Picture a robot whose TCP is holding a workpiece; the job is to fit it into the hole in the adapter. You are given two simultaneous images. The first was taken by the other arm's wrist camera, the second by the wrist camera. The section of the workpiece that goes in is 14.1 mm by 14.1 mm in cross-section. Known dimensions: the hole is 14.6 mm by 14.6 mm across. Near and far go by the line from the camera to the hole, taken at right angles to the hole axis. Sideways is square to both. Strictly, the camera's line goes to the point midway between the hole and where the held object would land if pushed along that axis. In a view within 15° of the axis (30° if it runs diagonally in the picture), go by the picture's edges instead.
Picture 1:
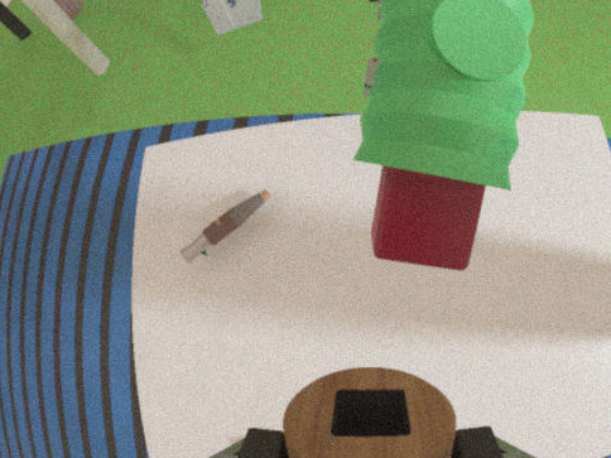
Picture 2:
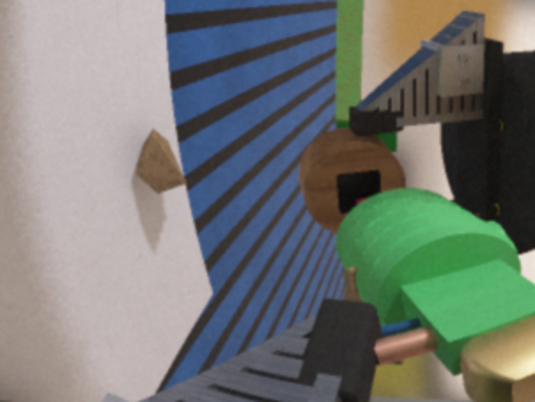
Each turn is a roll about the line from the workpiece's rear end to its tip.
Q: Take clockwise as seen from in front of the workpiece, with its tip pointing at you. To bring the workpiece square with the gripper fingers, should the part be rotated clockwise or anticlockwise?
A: Anticlockwise

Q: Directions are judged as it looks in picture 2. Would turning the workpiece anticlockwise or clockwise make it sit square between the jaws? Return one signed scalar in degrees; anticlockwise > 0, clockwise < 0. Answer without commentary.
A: -4.8
